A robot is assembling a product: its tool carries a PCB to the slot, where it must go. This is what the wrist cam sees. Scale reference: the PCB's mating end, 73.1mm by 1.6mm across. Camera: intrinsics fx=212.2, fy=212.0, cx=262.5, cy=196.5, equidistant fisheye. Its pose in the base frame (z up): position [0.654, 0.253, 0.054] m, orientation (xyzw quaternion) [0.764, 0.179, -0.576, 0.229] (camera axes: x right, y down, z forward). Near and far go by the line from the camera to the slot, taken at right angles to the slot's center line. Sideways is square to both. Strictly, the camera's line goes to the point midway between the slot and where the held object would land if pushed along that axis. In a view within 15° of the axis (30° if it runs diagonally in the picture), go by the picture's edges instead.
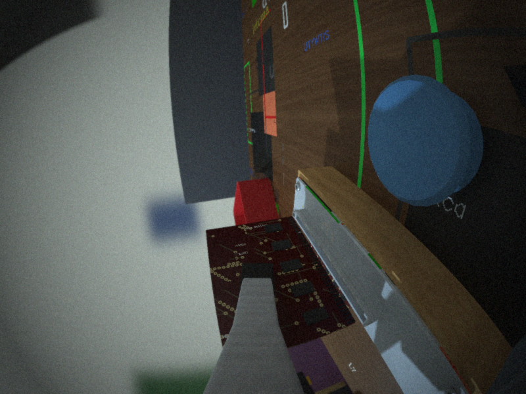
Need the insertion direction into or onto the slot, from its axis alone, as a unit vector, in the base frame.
[0.00, 0.00, -1.00]
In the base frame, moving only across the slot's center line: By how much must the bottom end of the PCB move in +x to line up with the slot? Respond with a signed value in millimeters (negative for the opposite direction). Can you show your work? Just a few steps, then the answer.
Move down in the image ≈ 0.2 mm, along [0.83, -0.56, 0.00]
Move away from the camera ≈ -0.9 mm, along [-0.56, -0.83, 0.00]
x: 0.2 × 0.83 + -0.9 × -0.56 = 0.7 mm
=> +0.7
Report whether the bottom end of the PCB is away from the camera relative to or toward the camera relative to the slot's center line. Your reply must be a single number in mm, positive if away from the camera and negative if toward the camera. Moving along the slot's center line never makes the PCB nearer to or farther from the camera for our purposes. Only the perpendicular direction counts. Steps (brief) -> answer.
Leading end at (318,260), slot at (325,259)
Gap along the axis ≈ 3.0 mm
Pushed straight in, it lands at (324,259)
Its miss has a component of 0.8 px away from the camera
Scale that way ≈ 0.88 px/mm
Offset = 0.8 / 0.88 = 0.9 mm
=> +0.9
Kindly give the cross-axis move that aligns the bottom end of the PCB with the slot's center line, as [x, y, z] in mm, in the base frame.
[0.7, 0.7, 0.0]
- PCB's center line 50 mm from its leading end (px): (216,282)
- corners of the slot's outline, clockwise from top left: (296,213), (366,319), (363,322), (295,218)
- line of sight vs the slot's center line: 64°
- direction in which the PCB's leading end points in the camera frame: [0.96, -0.13, 0.23]
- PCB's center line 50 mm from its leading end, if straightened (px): (217,283)
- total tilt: 1°
